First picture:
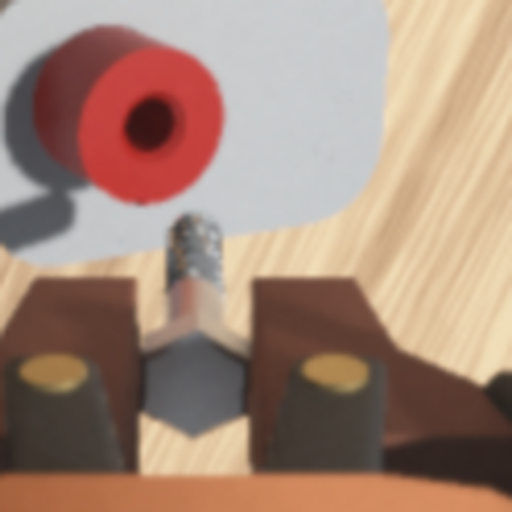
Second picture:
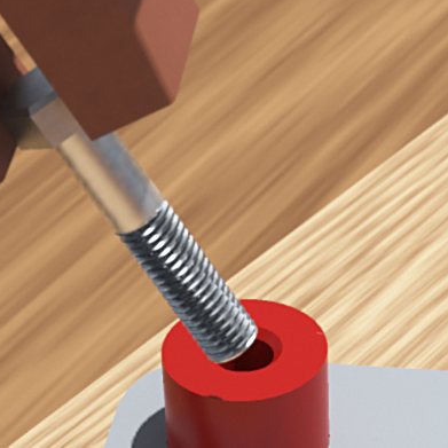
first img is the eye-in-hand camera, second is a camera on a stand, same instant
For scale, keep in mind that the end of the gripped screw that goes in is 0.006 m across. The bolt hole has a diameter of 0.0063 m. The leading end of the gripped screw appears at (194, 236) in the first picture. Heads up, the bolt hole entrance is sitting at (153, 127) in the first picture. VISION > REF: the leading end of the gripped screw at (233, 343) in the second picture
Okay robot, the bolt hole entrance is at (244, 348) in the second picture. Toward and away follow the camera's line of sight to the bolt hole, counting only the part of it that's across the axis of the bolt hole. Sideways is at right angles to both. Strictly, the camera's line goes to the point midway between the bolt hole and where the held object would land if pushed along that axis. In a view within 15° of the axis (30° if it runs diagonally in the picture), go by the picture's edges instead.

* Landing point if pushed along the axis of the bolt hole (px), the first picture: (158, 213)
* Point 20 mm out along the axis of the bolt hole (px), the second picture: (237, 192)
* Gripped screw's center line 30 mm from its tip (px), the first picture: (194, 363)
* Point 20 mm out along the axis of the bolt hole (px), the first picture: (248, 178)
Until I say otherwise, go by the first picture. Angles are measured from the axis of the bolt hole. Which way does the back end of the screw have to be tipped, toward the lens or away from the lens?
Away from the lens
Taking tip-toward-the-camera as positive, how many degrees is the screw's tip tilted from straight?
-24 degrees
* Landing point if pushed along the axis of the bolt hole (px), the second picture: (236, 407)
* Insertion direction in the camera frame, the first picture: [-0.49, -0.28, 0.83]
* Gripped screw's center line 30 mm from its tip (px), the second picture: (69, 119)
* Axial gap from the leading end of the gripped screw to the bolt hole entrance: 8 mm
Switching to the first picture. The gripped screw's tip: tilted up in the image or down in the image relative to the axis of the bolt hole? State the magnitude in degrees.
Up, 17°
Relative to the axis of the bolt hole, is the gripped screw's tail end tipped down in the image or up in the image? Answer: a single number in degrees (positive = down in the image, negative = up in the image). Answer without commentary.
17
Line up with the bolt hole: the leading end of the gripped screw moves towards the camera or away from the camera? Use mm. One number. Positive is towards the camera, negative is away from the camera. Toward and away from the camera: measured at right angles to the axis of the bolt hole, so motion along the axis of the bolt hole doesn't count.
6
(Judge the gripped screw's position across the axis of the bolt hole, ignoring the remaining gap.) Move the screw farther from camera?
No
